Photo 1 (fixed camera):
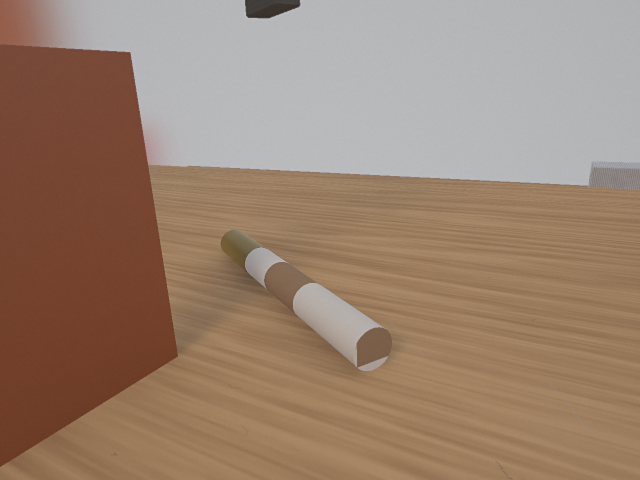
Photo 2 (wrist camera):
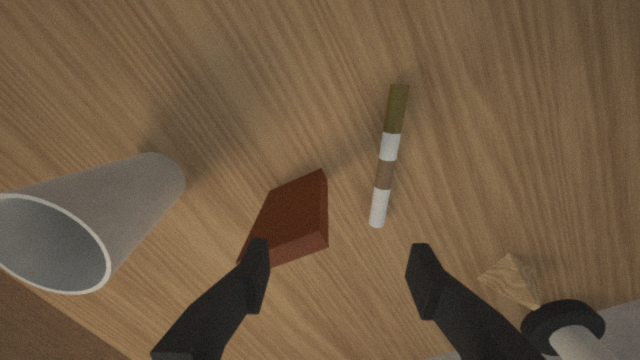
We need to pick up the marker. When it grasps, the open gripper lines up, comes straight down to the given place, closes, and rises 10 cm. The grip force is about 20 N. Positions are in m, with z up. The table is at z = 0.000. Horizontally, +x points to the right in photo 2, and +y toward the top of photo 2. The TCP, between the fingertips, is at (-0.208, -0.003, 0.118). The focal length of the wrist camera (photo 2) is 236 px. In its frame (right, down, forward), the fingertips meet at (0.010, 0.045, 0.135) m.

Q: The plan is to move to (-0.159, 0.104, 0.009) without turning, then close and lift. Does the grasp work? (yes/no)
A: no

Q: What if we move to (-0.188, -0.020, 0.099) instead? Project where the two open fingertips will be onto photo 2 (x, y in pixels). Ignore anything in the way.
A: (308, 256) and (425, 260)

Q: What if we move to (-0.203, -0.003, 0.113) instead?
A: (280, 250) and (414, 254)

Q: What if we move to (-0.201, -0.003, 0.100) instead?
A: (287, 236) and (411, 240)

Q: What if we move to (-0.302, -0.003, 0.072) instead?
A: (159, 211) and (263, 214)
